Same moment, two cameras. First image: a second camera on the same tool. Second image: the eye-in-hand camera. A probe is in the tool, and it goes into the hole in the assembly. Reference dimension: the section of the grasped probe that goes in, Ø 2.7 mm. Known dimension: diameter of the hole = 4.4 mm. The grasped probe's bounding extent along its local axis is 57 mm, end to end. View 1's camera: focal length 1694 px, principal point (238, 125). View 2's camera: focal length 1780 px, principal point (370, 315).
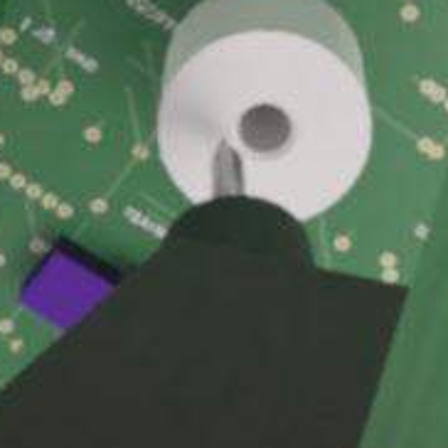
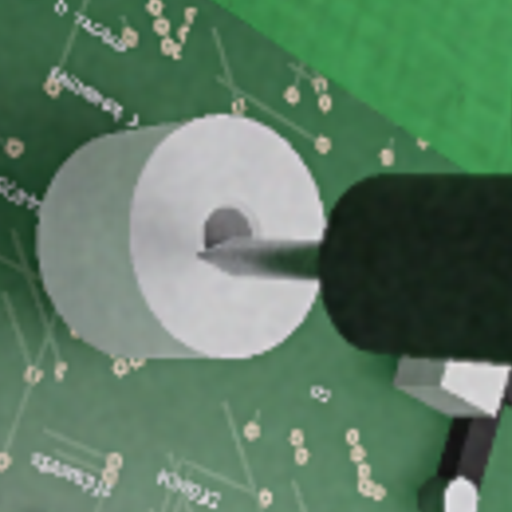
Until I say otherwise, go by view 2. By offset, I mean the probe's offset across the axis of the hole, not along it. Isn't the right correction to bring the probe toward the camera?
No
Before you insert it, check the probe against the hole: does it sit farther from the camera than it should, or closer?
Closer
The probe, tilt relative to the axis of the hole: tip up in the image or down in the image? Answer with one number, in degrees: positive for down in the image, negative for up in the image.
-5
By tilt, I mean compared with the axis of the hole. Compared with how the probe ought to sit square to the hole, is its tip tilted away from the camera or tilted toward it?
Toward it
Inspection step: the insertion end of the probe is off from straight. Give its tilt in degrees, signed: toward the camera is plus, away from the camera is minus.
4°
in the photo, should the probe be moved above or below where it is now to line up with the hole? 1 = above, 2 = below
1
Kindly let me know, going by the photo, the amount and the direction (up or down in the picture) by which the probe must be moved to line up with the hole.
Up, 1.1 mm
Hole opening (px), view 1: (264, 131)
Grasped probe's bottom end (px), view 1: (224, 139)
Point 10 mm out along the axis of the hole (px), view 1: (265, 184)
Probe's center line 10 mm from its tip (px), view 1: (230, 204)
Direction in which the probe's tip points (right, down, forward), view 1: [-0.05, -0.48, 0.88]
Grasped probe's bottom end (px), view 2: (198, 255)
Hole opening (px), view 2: (232, 236)
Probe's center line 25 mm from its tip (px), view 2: (468, 268)
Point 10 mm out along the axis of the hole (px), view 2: (321, 228)
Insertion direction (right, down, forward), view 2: [-0.66, 0.02, 0.76]
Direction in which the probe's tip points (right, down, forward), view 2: [-0.71, -0.05, 0.70]
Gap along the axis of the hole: 0.2 mm
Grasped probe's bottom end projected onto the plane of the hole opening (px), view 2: (197, 255)
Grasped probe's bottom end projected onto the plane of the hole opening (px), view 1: (224, 139)
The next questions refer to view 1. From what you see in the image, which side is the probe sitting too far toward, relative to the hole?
The left
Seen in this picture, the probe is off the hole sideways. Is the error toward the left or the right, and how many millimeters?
Toward the left, 3.3 mm
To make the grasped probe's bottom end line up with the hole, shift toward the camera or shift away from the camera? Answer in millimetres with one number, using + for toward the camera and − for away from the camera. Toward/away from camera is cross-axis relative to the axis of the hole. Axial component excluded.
0.7
